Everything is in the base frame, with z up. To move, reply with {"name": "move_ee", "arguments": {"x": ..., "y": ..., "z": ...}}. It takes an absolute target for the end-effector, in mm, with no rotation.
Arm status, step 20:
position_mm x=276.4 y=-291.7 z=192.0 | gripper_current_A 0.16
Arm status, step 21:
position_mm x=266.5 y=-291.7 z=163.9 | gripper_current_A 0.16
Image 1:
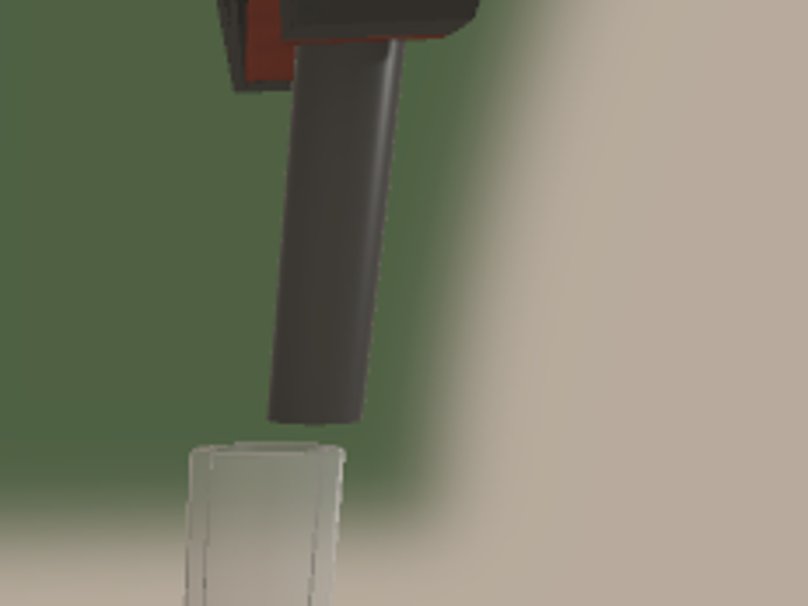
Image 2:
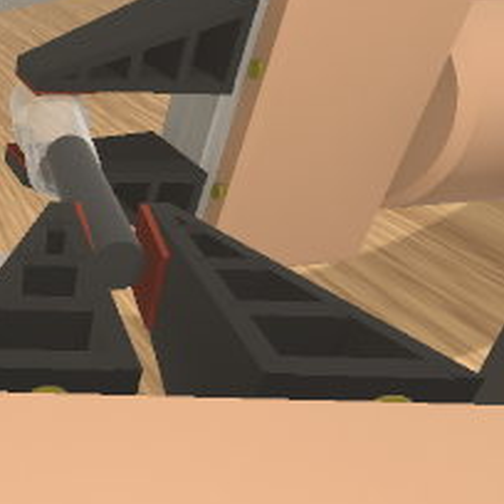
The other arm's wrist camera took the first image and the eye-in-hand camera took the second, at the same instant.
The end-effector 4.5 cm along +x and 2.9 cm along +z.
{"name": "move_ee", "arguments": {"x": 311.5, "y": -291.7, "z": 192.9}}

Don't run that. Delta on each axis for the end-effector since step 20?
x=-9.9 y=0.0 z=-28.1

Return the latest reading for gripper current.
0.16 A
